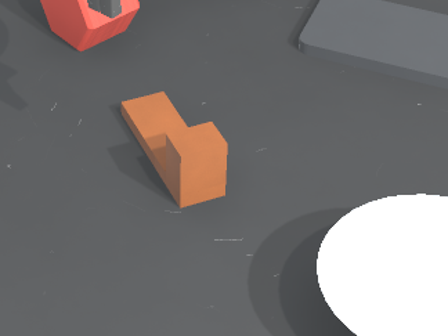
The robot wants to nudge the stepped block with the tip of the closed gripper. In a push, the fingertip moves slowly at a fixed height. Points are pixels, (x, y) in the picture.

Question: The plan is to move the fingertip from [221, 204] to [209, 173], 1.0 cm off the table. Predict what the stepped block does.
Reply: It slides, and turns counterclockwise by about 10° (seen from above).
